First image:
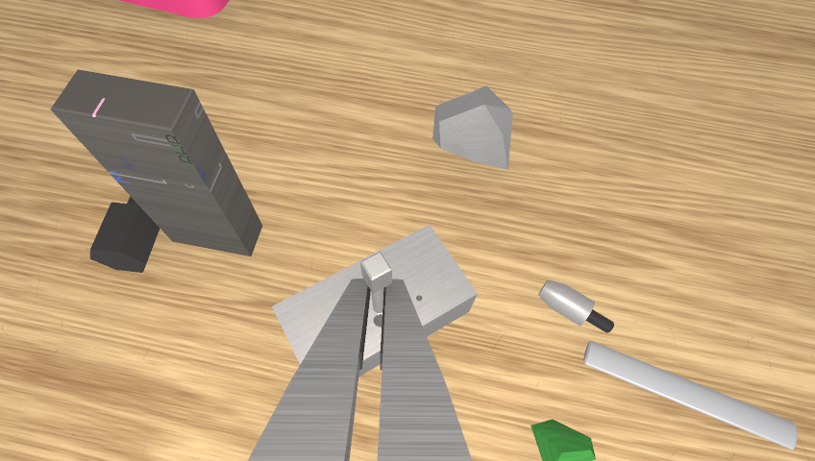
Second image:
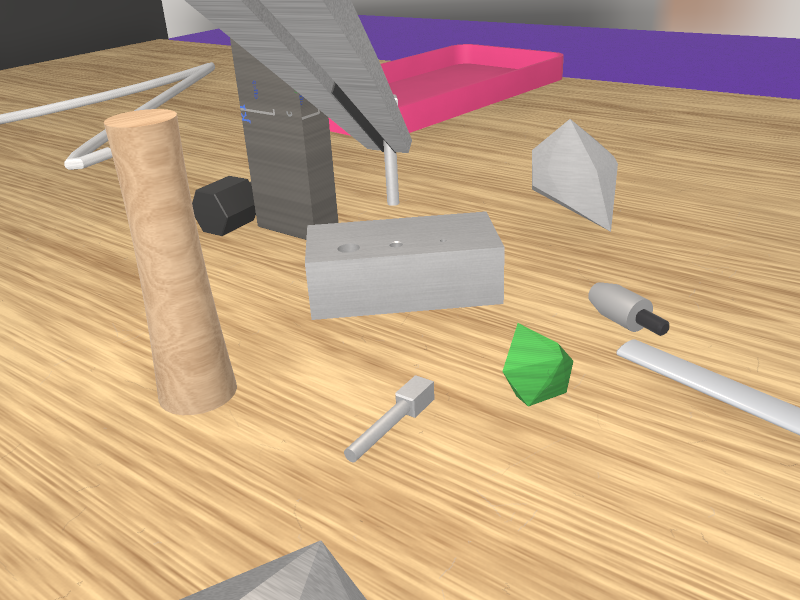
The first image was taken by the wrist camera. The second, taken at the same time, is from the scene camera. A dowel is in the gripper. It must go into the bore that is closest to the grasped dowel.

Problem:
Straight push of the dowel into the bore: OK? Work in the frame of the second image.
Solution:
Yes. It's lined up and straight, so slide it straight in.
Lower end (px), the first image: [379, 307]
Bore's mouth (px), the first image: [380, 320]
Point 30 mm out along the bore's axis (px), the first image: [378, 292]
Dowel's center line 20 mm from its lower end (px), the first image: [377, 286]
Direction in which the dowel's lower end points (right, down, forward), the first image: [-0.03, 0.46, 0.89]
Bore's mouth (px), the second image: [396, 244]
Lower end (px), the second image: [393, 203]
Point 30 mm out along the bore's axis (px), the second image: [391, 164]
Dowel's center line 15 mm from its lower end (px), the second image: [390, 162]
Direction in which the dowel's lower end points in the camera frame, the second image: [0.05, 0.88, 0.47]
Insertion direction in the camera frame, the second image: [0.05, 0.88, 0.47]
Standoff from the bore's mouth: 15.7 mm
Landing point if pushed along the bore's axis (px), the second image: [395, 244]
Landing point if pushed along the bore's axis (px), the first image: [379, 320]
